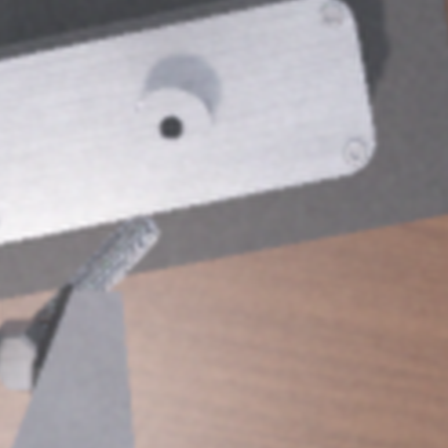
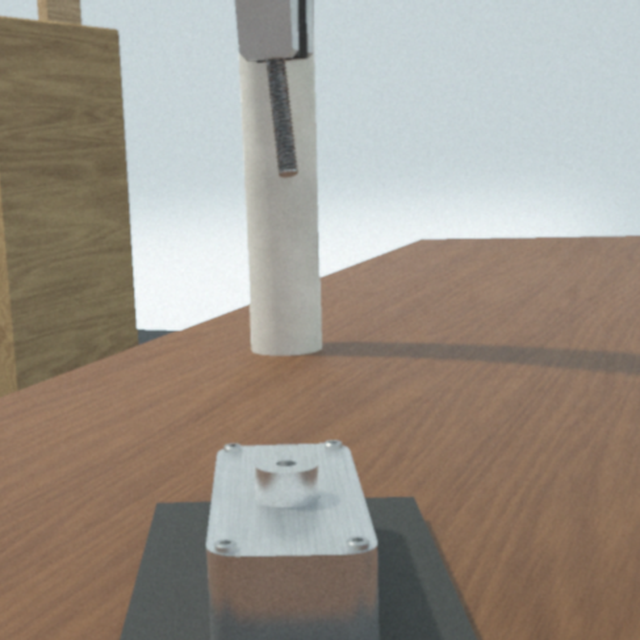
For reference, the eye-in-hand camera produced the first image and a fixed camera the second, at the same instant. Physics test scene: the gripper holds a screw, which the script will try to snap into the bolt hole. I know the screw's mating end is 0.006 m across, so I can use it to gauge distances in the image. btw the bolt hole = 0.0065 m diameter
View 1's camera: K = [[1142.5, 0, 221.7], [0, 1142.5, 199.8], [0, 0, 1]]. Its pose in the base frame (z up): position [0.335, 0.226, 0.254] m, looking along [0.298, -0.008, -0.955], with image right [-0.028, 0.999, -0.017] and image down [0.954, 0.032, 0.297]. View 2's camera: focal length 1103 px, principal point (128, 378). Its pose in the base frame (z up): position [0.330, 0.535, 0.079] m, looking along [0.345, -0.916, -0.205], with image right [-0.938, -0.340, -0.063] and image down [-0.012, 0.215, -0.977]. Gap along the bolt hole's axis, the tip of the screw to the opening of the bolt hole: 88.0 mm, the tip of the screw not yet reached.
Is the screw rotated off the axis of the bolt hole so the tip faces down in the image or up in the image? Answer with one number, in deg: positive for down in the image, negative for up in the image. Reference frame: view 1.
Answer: -8
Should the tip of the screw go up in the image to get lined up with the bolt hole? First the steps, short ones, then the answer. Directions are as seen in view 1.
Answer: Tip at (143, 228), bolt hole at (171, 128)
Gap along the axis ≈ 88.0 mm
Pushed straight in, it lands at (173, 113)
Its miss has a component of 14.7 px up in the image
Scale that way ≈ 3.96 px/mm
Offset = 14.7 / 3.96 = 3.7 mm
Answer: no
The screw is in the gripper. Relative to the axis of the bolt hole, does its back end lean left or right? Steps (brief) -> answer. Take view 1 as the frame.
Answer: Tip at (143, 228)
30 mm back along its center line: (62, 313)
If it were straight, that would be at (126, 293)
The difference has a component of 66.8 px left
At about 6.71 px/mm, that's 66.8 / 6.71 = 10.0 mm
Its back end leans asin(10.0 / 30) = 19° that way, so its tip points right
Answer: left
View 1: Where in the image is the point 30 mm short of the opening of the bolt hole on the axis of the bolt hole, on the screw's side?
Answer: (163, 160)
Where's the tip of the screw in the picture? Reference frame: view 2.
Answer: (288, 174)
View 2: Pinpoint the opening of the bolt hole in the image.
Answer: (286, 463)
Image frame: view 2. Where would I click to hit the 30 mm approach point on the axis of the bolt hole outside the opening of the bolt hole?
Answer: (283, 368)
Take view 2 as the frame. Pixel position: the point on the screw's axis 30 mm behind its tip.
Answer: (277, 78)
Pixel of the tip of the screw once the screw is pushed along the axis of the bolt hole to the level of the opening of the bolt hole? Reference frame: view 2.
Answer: (298, 464)
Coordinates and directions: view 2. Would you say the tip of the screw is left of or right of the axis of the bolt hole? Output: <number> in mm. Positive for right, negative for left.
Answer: +3.6
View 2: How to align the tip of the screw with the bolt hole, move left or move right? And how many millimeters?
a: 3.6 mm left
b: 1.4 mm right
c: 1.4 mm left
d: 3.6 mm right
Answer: a
